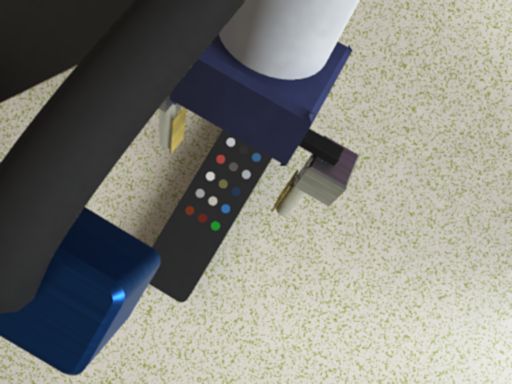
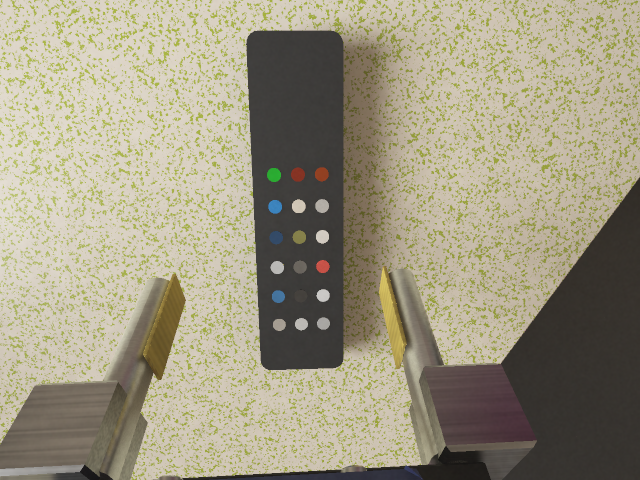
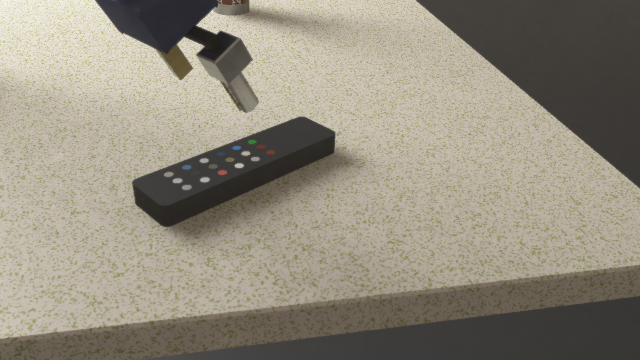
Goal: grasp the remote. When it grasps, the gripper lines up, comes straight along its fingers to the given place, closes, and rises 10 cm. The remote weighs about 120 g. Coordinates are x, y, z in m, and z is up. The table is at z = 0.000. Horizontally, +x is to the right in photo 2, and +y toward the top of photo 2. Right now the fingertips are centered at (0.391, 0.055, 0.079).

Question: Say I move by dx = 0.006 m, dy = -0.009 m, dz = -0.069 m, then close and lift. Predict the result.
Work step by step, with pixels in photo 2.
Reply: Open fingertips: (236, 264) and (365, 259)
Their height above the table: 0.010 m
Way in: clear.
The fingers overlap it by 0.014 m from their tips.
Width at the pads: 0.045 m
Once gripped, the pads press on it head-on.
Weight: about 120 g
Center of mass: (299, 212)
The pads can hold that.
Answer: It's held firmly, and lifts cleanly.

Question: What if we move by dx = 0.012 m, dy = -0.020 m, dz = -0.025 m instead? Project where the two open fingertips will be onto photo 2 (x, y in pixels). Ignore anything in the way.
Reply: (233, 312) and (395, 305)

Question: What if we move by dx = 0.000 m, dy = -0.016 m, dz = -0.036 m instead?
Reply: (210, 296) and (363, 290)
